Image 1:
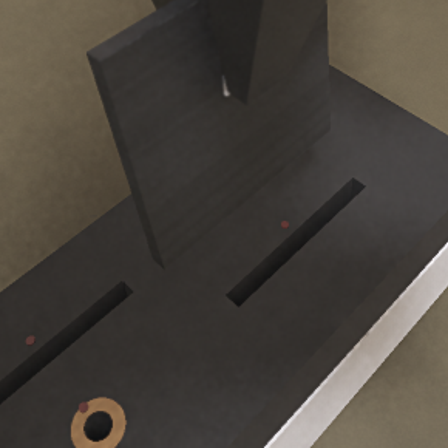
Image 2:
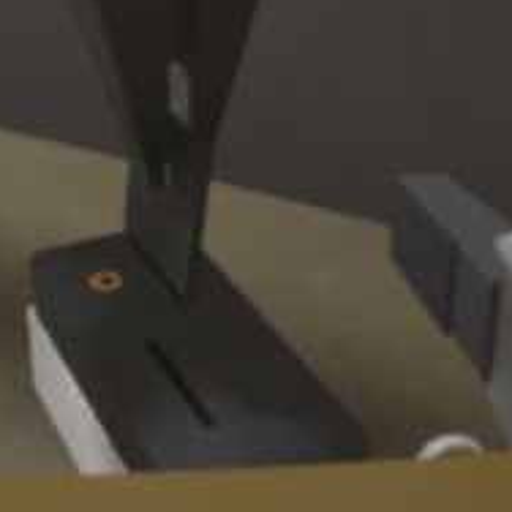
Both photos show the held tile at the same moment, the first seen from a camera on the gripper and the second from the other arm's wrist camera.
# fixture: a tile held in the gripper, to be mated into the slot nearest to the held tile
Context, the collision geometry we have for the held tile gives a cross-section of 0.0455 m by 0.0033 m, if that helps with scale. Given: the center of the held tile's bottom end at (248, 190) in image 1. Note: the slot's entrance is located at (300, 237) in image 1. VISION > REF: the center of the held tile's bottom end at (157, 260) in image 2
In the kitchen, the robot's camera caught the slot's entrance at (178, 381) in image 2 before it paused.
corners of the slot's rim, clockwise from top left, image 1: (225, 295), (353, 177), (366, 186), (238, 307)
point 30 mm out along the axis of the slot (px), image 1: (304, 159)
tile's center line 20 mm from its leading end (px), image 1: (237, 115)
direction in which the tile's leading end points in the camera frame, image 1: [0.12, 0.76, 0.64]
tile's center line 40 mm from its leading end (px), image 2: (170, 140)
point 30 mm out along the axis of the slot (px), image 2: (179, 302)
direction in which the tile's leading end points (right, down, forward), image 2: [-0.07, 0.87, 0.48]
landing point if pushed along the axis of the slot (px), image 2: (157, 351)
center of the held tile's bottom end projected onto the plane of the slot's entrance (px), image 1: (252, 281)
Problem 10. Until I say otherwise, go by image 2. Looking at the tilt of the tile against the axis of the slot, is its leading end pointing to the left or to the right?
left
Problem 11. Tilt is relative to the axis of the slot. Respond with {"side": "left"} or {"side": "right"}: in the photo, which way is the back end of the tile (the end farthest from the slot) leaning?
{"side": "right"}
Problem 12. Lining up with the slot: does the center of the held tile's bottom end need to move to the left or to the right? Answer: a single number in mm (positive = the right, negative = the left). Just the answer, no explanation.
6.6
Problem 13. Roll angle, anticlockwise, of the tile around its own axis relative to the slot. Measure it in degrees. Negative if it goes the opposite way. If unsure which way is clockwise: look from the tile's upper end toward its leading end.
0
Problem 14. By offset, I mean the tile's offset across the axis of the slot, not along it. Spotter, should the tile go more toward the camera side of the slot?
Yes
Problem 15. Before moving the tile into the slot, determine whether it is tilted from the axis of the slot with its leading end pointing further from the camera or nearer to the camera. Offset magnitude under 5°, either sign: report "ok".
ok
